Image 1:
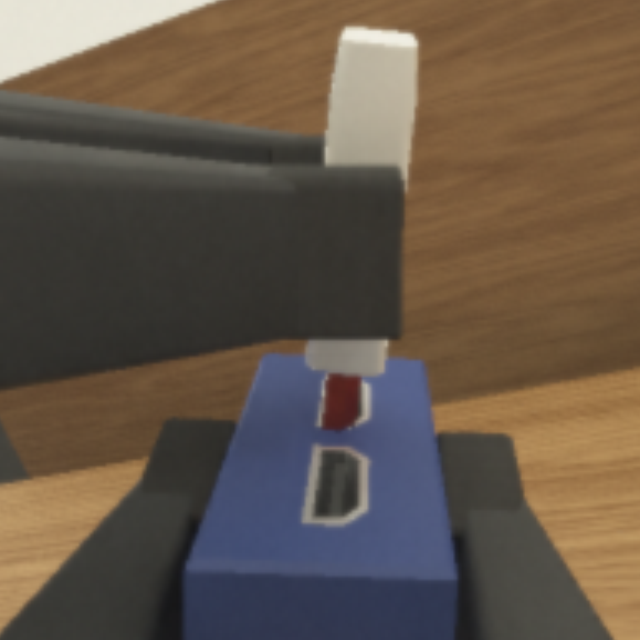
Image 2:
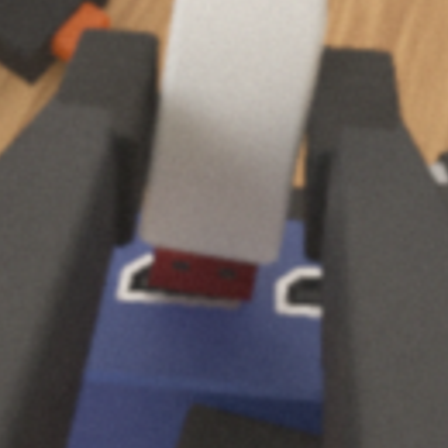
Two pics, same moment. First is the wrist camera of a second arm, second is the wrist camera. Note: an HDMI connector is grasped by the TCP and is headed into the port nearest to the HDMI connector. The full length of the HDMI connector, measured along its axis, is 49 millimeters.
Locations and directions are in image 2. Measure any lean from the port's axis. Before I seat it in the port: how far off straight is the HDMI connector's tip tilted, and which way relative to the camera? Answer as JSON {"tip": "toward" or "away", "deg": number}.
{"tip": "toward", "deg": 3.0}
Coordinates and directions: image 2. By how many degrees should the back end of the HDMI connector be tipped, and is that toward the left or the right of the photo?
6.3°, toward the left.
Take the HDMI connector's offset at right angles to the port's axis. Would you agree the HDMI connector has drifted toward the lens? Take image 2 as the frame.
Yes
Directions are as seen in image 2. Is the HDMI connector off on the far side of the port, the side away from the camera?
No
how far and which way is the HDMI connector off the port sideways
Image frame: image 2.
2.7 mm right
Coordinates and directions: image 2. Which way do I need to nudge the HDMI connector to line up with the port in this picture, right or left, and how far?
Left, 2.7 mm
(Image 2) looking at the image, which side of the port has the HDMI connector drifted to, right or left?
right
